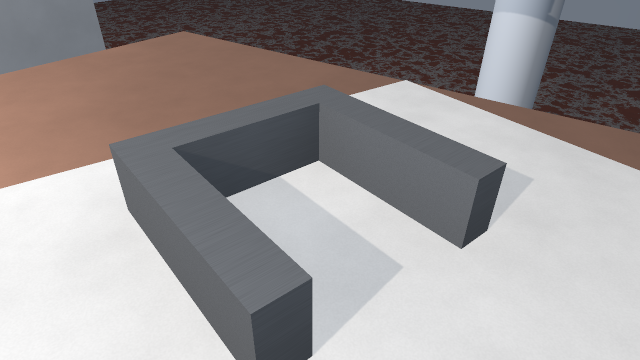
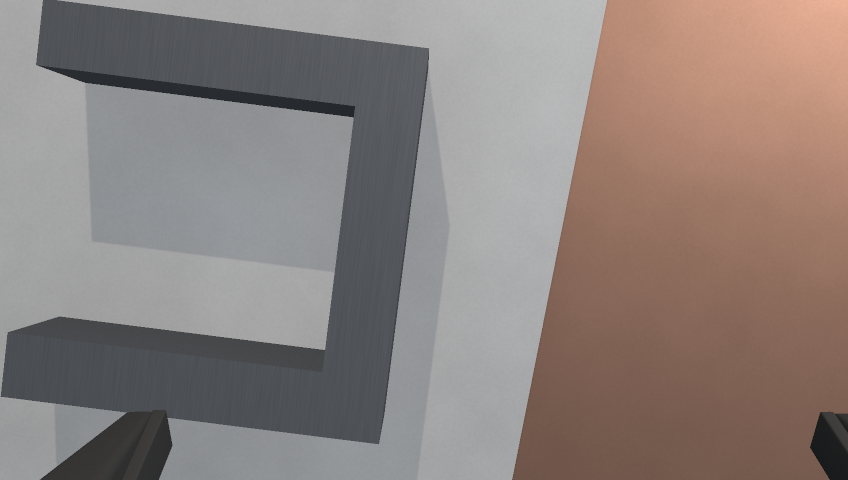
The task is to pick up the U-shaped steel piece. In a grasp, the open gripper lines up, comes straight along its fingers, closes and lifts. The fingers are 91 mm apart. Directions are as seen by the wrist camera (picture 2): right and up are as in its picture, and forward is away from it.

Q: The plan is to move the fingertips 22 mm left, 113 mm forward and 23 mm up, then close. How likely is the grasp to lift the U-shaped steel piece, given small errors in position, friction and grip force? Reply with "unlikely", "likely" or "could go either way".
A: unlikely
